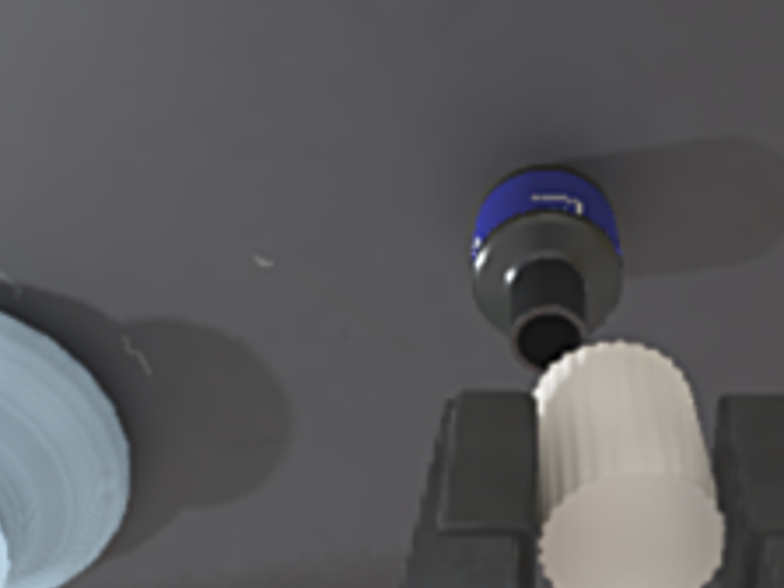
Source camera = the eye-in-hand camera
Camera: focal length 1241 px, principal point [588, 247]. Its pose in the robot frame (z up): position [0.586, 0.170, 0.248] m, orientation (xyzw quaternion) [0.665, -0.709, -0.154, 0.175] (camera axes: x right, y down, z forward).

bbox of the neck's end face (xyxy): [509, 306, 589, 375]
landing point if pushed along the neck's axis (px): [592, 225]
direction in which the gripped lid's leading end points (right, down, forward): [-0.07, -0.46, 0.89]
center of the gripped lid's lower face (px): [611, 410]
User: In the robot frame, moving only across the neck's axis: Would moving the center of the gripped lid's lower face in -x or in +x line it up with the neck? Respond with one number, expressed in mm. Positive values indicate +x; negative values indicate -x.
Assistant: -23.6
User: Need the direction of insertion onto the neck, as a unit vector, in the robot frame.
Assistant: [0.00, 0.00, -1.00]
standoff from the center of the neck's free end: 58.2 mm
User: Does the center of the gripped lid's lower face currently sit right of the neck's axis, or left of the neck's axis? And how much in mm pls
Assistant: 9.1 mm right
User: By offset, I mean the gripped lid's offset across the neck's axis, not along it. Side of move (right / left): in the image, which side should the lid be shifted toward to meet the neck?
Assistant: Left
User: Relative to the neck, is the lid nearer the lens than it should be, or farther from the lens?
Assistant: Nearer
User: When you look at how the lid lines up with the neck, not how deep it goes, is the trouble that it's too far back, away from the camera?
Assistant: No
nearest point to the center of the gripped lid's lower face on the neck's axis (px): [555, 549]
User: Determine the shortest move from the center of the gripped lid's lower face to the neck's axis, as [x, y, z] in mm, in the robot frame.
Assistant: [-23.6, 9.2, 0.0]
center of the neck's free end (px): [549, 341]
